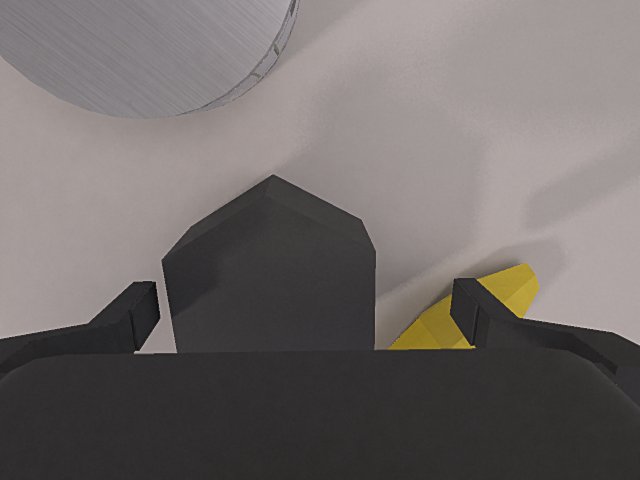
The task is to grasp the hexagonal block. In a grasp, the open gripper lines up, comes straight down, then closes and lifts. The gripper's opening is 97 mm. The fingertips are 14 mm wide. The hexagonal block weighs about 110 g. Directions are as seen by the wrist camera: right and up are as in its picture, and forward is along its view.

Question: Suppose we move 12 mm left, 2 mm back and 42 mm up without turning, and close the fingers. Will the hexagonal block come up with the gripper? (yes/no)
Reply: no

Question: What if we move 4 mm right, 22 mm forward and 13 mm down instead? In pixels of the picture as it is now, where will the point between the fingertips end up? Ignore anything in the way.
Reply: (319, 323)

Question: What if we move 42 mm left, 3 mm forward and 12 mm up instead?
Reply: (182, 261)
